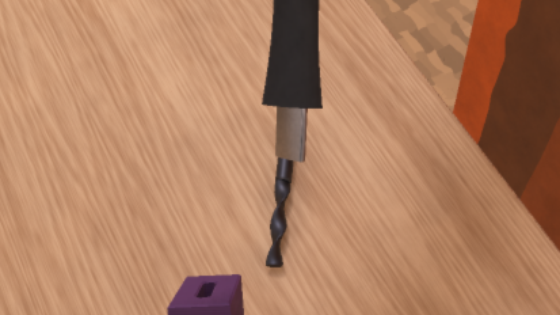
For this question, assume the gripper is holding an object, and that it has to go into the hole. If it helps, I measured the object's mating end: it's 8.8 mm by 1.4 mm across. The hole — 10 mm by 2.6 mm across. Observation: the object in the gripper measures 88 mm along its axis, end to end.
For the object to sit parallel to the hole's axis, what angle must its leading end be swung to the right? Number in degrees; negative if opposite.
5.4
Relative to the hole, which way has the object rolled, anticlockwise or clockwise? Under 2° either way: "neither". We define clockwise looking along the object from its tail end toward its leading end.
Anticlockwise
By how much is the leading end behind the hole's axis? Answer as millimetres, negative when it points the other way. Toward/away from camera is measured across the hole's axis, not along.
7.9
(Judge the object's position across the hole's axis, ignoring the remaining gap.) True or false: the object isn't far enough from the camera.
False
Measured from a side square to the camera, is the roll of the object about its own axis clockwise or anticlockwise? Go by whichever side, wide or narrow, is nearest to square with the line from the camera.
Anticlockwise
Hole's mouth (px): [206, 288]
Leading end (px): [289, 159]
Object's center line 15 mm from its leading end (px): [293, 78]
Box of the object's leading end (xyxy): [275, 156, 304, 162]
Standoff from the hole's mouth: 22.4 mm
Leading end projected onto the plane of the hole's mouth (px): [295, 270]
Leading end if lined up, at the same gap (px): [195, 169]
